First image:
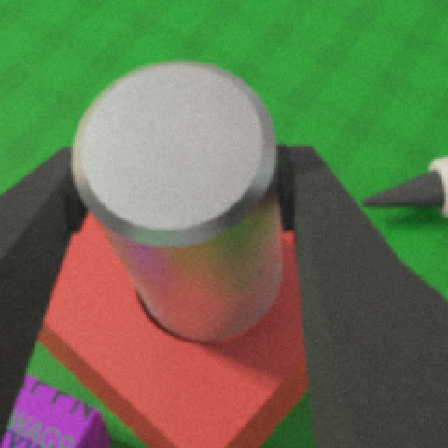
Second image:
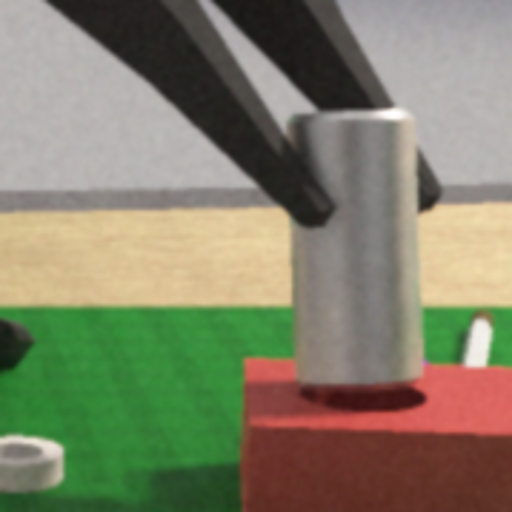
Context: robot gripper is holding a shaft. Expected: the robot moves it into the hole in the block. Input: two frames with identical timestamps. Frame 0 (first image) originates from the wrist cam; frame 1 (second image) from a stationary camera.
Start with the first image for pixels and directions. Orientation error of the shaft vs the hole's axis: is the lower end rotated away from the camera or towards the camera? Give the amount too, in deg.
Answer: Away, 10 degrees

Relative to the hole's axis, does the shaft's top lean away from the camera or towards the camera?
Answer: Towards

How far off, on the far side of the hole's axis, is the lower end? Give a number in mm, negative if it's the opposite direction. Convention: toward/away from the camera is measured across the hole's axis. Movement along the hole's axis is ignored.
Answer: 0

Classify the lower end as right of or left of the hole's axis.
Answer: Right

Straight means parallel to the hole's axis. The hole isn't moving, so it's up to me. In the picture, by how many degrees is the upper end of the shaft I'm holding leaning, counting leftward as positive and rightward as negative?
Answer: 4°

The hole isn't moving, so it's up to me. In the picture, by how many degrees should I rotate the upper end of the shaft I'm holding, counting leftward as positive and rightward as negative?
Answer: -4°
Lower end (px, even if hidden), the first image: (210, 271)
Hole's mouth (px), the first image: (205, 276)
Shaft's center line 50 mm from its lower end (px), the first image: (185, 186)
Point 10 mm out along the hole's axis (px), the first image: (203, 255)
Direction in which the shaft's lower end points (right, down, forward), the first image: [0.05, 0.44, 0.90]
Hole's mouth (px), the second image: (363, 394)
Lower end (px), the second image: (359, 385)
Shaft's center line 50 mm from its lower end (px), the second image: (352, 183)
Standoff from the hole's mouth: 3 mm
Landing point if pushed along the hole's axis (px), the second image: (359, 395)
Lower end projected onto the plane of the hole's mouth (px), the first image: (211, 277)
